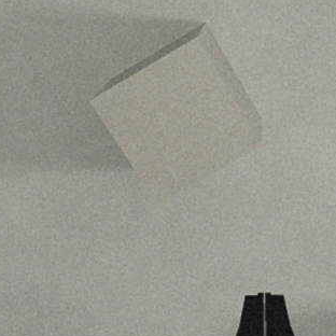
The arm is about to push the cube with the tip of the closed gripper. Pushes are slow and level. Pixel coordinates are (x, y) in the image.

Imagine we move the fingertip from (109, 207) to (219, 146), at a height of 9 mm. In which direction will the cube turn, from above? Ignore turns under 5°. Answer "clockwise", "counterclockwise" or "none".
counterclockwise
